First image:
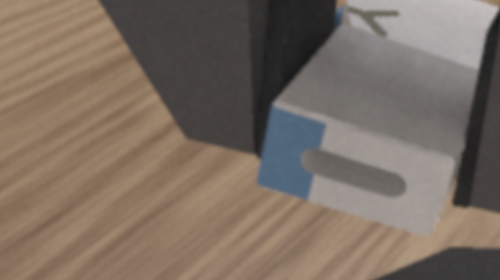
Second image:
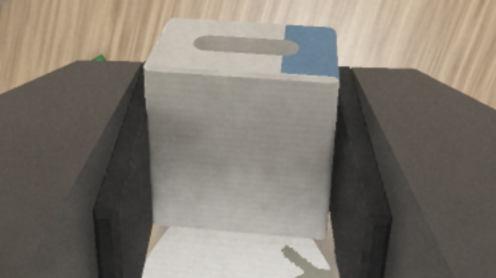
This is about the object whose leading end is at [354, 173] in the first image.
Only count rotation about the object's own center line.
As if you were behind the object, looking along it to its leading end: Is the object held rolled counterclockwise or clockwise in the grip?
Counterclockwise
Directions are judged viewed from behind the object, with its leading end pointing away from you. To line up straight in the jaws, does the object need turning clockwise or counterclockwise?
Clockwise
